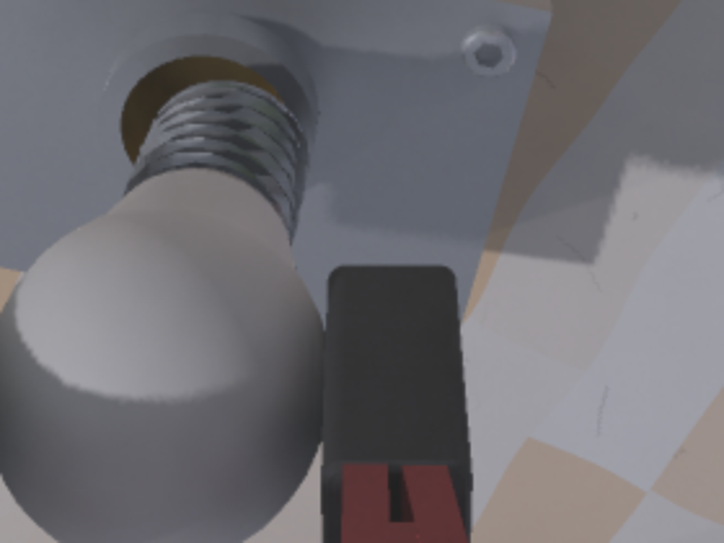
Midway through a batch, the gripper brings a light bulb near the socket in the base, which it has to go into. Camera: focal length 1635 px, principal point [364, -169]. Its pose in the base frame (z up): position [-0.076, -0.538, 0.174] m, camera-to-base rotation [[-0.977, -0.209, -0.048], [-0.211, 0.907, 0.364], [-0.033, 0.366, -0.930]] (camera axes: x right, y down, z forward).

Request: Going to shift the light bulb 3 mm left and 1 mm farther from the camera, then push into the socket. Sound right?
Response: No. Tilt the light bulb's rear end 3.1° right, pivoting on its leading end. Then make that move, and guide it straight in.
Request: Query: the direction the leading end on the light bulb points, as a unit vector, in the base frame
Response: [-0.05, -0.01, -1.00]
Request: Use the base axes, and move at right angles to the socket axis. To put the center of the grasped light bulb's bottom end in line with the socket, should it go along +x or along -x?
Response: +x
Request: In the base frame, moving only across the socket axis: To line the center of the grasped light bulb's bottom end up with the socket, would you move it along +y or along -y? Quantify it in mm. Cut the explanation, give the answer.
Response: +y, 1 mm
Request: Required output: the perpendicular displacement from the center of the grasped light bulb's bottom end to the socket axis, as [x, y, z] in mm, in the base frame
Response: [2.7, 1.0, 0.0]
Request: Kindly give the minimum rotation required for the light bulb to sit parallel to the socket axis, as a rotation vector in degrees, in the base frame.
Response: [1, -3, 0]
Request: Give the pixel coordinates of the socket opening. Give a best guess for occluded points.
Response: [205, 131]
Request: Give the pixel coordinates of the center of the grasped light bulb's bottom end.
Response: [229, 148]
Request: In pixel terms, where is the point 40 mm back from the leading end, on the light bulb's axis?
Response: [146, 422]
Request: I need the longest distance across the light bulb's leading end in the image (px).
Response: 151 px
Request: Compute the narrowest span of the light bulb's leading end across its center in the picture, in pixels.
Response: 127 px
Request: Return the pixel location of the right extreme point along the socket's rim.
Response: [290, 148]
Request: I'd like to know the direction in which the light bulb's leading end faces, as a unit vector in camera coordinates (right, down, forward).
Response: [0.09, -0.36, 0.93]
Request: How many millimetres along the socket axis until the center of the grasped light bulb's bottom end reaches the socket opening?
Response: 4 mm
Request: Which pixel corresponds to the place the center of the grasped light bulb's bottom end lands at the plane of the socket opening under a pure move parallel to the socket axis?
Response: [233, 128]
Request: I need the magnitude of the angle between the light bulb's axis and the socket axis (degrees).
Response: 3.1°
